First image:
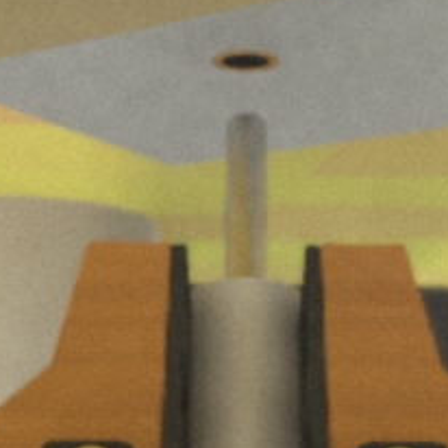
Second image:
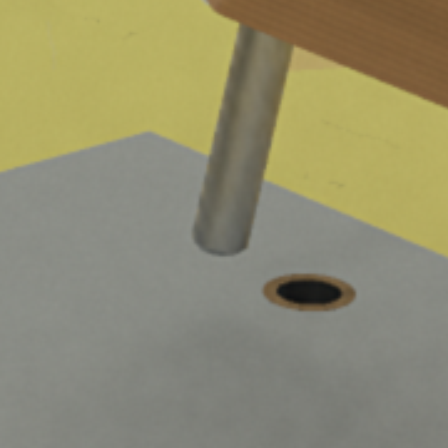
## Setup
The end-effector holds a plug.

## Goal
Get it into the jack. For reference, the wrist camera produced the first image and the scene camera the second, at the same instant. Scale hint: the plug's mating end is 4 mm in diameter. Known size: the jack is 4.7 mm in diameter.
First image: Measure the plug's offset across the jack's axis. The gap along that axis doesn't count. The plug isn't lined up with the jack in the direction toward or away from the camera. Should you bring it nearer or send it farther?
Nearer
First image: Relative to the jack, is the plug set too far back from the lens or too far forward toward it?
Too far back from the lens, 7 mm.
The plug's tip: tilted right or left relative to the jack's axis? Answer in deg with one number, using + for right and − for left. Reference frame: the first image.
0
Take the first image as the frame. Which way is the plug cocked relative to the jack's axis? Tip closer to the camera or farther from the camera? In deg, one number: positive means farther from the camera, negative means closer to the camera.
8
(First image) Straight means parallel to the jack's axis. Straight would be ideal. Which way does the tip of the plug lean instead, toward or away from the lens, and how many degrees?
Away from the lens, 8°
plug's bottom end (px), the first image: [246, 118]
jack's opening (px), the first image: [245, 61]
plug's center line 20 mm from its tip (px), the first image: [245, 314]
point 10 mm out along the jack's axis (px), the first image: [245, 163]
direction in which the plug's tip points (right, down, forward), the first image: [0.00, -0.89, 0.45]
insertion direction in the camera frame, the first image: [0.00, -0.95, 0.32]
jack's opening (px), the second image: [309, 292]
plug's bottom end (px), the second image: [217, 248]
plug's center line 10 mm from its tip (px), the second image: [248, 115]
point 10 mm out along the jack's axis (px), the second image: [319, 161]
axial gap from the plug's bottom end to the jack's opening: 4 mm
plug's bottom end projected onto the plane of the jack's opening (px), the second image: [214, 297]
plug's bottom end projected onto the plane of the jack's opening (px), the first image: [246, 82]
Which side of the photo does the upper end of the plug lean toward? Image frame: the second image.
The right.
